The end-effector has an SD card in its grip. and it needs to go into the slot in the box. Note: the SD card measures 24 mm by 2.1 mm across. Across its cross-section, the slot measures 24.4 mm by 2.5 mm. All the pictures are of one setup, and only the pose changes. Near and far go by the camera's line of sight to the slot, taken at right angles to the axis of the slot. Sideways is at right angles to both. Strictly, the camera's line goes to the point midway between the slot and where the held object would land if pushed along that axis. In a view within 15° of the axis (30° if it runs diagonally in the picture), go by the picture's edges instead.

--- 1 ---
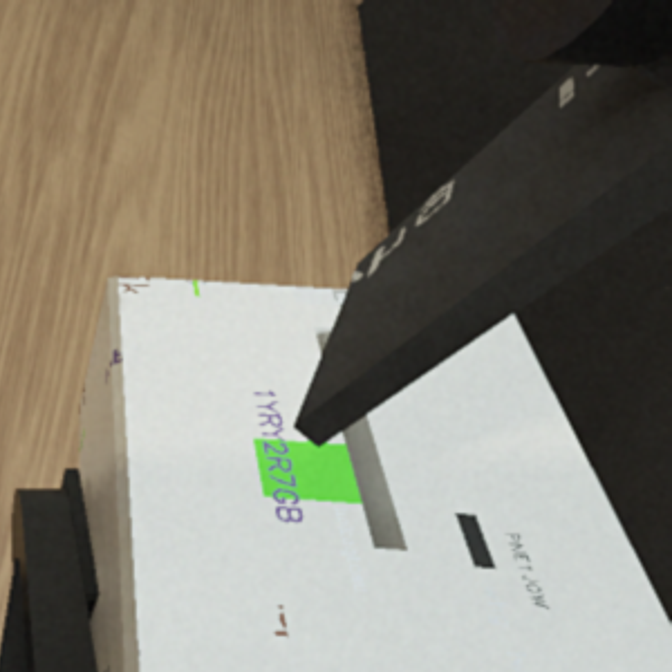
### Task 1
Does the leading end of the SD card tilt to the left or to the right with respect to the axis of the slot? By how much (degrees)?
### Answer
Left, 19°
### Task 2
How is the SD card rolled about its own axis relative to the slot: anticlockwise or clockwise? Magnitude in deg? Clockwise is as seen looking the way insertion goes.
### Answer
Clockwise, 27°
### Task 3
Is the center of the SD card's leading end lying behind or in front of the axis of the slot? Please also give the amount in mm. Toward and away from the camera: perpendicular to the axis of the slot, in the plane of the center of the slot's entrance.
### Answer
In front, 4.8 mm
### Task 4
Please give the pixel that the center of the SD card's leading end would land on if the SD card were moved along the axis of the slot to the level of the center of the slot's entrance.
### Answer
(283, 436)

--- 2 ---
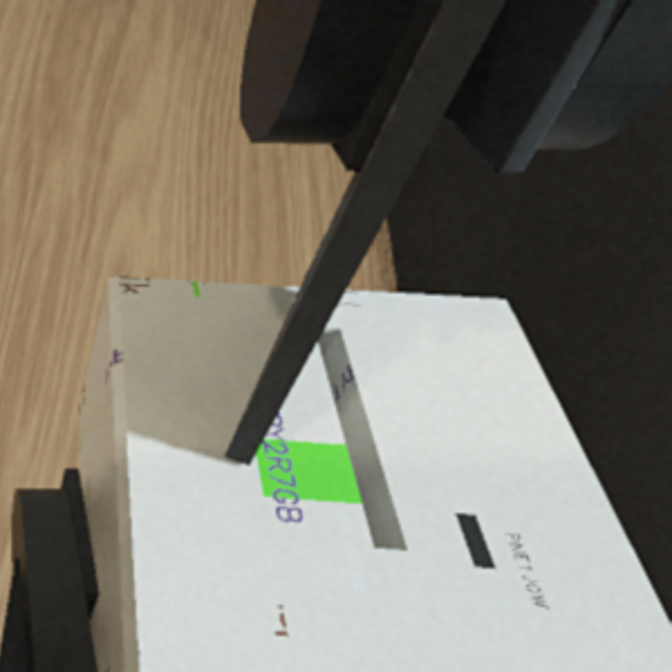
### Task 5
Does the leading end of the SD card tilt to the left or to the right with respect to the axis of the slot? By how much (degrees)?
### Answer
Right, 1°
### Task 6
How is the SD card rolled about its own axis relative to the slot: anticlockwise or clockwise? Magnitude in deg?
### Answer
Clockwise, 24°
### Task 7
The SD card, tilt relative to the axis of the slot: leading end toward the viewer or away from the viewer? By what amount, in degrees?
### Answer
Away, 1°
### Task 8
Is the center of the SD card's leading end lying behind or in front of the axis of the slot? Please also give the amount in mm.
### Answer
Behind, 2.1 mm
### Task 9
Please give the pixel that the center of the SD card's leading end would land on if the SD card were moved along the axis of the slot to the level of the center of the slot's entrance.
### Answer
(275, 371)

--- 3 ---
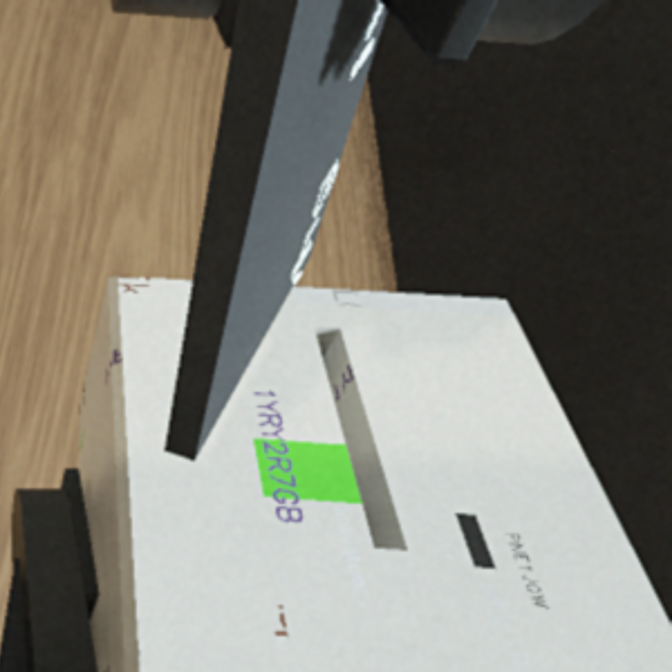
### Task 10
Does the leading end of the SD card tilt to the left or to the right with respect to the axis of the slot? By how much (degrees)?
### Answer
Right, 8°
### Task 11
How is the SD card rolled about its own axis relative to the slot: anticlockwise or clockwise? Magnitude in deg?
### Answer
Clockwise, 27°
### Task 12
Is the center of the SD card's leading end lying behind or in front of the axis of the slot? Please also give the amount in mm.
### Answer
In front, 7.7 mm
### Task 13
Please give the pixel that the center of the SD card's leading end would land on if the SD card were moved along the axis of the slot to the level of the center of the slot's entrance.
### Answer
(205, 430)

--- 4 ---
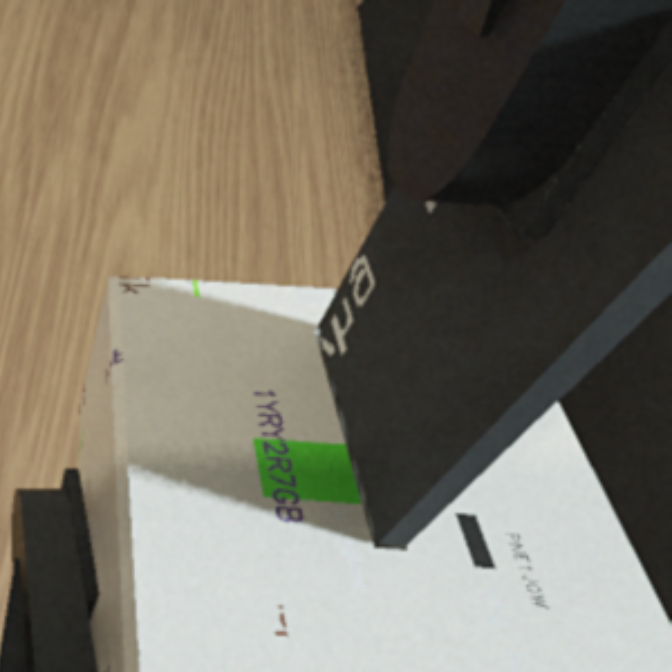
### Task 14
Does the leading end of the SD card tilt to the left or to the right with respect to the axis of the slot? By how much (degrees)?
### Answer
0°
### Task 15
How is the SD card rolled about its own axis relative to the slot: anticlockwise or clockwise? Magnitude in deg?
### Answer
0°
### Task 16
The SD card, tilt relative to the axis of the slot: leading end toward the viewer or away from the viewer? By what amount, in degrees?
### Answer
0°
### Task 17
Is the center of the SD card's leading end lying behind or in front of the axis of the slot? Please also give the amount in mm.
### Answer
0.0 mm
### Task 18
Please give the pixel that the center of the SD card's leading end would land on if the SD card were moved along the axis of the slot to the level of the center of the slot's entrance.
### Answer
(355, 425)

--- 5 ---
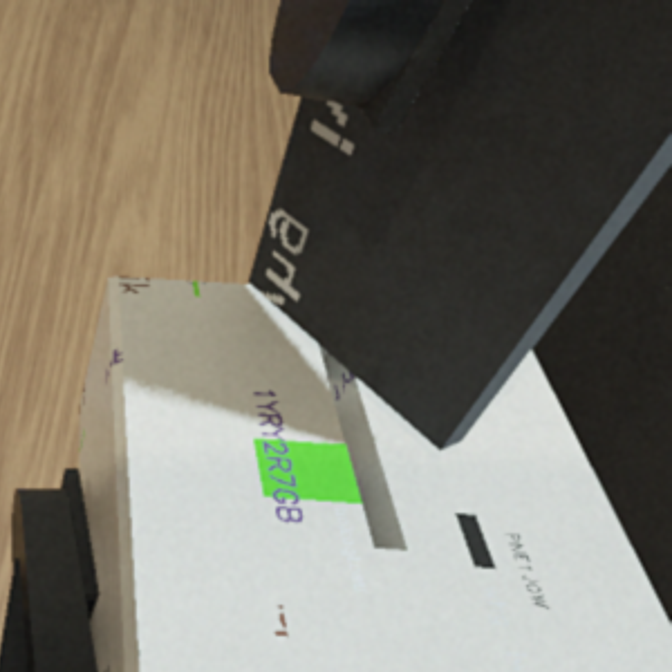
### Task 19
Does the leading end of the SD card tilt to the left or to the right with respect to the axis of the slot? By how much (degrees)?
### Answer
Right, 5°
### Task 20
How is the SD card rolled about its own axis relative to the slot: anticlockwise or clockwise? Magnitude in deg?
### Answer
Anticlockwise, 29°
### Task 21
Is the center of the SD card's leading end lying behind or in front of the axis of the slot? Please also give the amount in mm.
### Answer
Behind, 5.7 mm
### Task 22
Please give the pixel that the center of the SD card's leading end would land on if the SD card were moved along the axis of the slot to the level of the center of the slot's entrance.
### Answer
(335, 366)

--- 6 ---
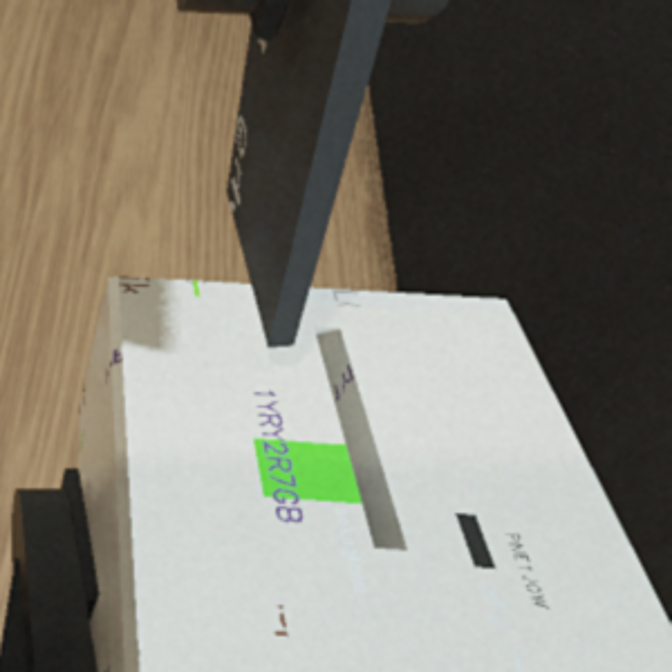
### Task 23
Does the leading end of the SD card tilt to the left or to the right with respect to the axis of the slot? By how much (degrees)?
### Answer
Right, 10°
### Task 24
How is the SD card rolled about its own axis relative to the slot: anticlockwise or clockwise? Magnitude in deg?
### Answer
Anticlockwise, 1°
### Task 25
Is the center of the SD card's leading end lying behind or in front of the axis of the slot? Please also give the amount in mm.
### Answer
Behind, 11.7 mm
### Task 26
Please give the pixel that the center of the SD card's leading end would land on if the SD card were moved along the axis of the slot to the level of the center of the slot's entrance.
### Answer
(244, 290)

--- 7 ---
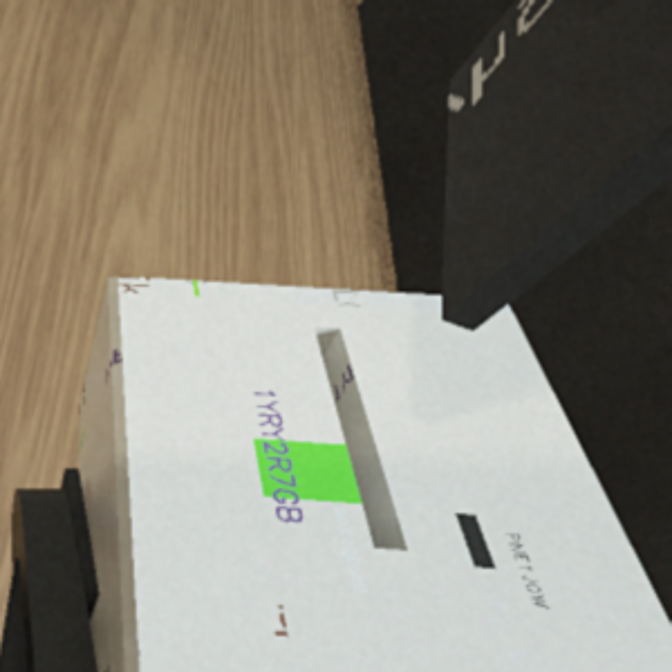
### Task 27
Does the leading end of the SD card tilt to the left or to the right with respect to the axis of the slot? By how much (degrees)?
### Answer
Left, 13°
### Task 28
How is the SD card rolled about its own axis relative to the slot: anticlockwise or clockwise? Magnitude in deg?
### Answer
Clockwise, 12°
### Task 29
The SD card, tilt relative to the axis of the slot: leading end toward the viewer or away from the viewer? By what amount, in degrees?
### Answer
Away, 3°
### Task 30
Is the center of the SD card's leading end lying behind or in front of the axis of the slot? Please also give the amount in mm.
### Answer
Behind, 4.2 mm
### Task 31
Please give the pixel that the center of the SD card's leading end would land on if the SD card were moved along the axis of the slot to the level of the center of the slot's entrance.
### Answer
(339, 380)
